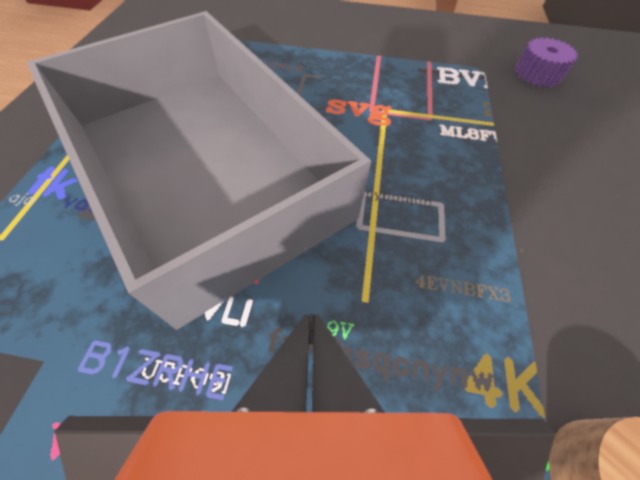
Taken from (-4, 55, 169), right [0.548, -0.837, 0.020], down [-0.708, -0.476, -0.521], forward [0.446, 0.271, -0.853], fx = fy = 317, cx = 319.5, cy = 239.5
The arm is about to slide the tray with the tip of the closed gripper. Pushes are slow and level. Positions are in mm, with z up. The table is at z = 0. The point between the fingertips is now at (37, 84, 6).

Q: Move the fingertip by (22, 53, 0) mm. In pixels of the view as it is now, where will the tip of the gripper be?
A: (258, 242)

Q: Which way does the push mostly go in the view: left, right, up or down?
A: up

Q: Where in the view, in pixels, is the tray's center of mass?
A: (198, 150)

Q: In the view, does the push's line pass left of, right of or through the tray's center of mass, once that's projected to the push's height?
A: Through it

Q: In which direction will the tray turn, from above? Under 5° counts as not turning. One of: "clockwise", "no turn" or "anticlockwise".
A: no turn

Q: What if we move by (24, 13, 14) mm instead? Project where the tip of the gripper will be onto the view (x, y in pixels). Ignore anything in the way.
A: (316, 261)
